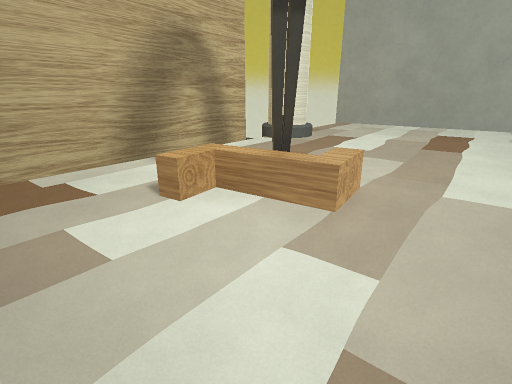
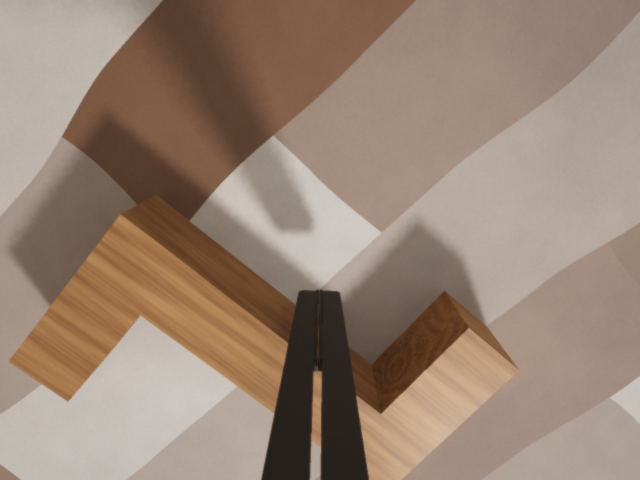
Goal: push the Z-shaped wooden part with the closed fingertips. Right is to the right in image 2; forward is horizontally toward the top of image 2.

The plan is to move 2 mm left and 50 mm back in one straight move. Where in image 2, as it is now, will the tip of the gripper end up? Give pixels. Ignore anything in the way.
(312, 432)

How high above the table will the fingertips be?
19 mm

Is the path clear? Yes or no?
No
